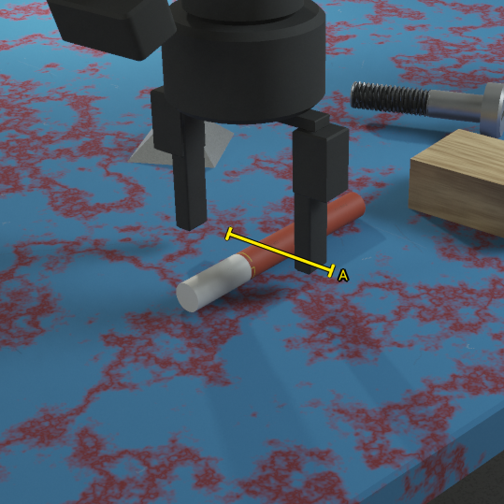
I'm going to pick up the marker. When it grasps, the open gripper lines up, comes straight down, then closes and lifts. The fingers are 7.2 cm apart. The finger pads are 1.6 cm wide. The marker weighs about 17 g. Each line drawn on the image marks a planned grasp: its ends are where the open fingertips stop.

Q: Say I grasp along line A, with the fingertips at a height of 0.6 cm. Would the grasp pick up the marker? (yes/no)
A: yes
